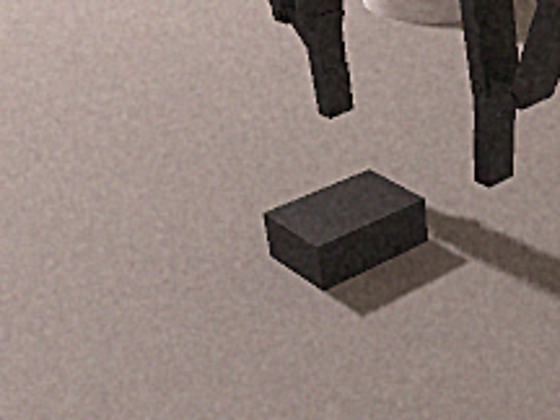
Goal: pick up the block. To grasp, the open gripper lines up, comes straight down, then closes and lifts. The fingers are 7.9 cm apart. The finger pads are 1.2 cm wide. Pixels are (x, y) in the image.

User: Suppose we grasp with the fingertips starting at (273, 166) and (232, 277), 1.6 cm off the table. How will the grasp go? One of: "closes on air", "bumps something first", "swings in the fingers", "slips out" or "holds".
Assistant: slips out
